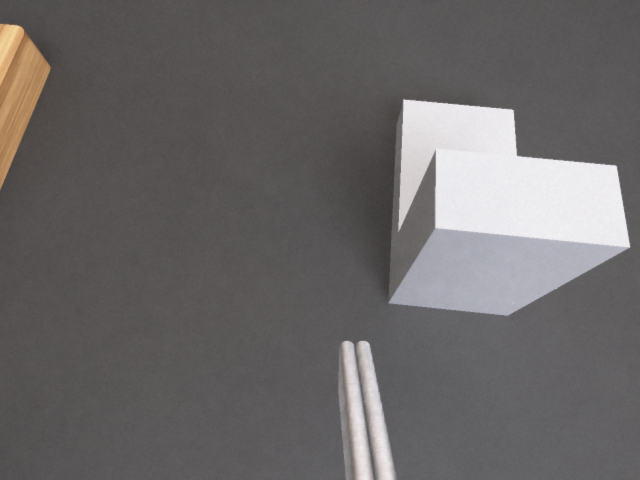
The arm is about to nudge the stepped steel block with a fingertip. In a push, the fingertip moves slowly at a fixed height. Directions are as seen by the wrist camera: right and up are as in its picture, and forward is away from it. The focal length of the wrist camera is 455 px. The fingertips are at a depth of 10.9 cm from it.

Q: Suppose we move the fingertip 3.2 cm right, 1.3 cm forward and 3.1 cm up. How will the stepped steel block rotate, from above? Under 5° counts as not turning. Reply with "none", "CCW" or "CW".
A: none

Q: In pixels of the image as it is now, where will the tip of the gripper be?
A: (467, 236)
